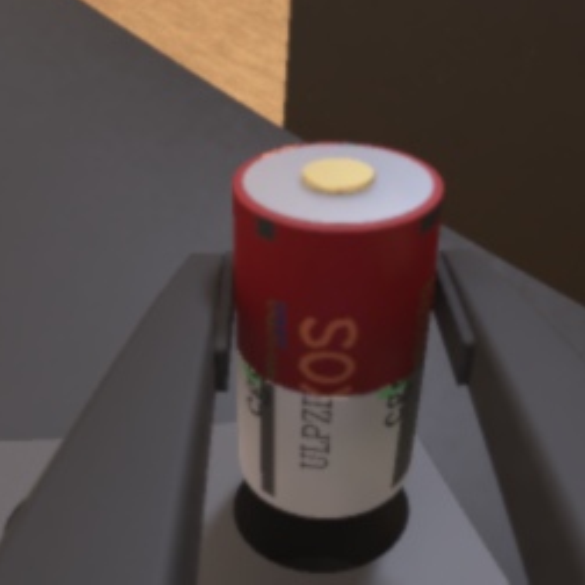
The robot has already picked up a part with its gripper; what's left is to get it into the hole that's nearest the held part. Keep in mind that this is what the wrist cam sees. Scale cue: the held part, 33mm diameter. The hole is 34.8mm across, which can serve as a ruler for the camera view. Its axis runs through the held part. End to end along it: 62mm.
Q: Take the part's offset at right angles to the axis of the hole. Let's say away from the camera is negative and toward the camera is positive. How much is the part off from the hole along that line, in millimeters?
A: -4 mm
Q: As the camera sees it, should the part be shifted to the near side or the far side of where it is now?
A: the near side
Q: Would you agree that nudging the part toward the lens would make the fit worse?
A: No
